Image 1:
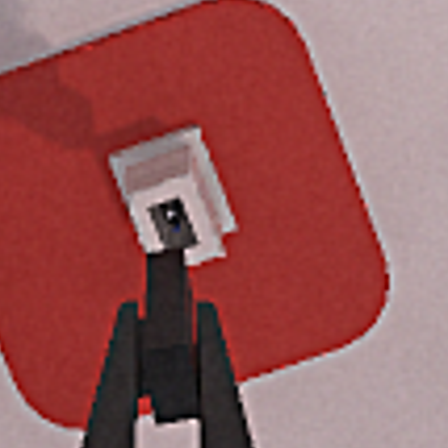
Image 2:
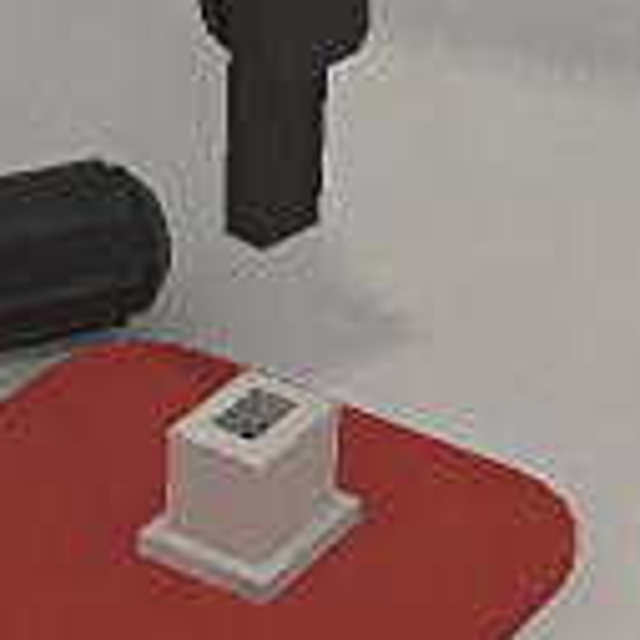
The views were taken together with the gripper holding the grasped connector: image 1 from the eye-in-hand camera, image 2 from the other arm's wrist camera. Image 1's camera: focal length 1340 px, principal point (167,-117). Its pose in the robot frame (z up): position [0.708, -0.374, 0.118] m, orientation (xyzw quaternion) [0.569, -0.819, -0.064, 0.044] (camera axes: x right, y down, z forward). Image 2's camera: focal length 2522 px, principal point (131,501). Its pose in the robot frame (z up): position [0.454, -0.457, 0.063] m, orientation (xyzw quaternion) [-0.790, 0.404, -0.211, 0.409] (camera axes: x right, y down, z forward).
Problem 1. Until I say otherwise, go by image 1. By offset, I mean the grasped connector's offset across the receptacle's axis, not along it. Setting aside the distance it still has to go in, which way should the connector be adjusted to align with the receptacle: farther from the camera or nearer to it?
Farther
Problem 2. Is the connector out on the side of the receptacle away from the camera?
No
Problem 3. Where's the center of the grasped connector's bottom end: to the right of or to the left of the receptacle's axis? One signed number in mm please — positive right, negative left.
-0.5
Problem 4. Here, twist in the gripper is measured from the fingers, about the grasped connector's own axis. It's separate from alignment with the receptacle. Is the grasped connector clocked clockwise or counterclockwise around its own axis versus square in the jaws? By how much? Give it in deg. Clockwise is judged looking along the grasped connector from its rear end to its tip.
Counterclockwise, 10°
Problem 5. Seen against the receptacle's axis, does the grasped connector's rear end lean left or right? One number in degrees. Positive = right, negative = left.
0
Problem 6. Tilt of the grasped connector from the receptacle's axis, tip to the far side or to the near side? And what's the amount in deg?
0°
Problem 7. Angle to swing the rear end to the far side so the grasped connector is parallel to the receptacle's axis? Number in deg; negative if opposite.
0
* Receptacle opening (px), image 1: (173,226)
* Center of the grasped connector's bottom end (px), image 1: (170,275)
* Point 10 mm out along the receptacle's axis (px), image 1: (173,254)
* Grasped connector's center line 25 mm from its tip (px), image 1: (170,369)
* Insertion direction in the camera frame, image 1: [0.00, -0.15, 0.99]
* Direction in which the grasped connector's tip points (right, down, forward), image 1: [0.00, -0.15, 0.99]
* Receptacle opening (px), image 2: (254,413)
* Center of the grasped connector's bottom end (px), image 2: (271,230)
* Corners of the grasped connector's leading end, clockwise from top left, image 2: (223,235), (281,207), (319,225), (261,254)
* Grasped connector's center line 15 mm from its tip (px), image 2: (277,85)
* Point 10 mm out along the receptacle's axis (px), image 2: (258,327)
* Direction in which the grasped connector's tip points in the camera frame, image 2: [0.00, 0.82, 0.58]
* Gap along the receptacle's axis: 19.9 mm
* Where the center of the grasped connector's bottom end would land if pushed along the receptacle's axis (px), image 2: (264,407)
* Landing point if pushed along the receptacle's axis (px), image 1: (170,216)
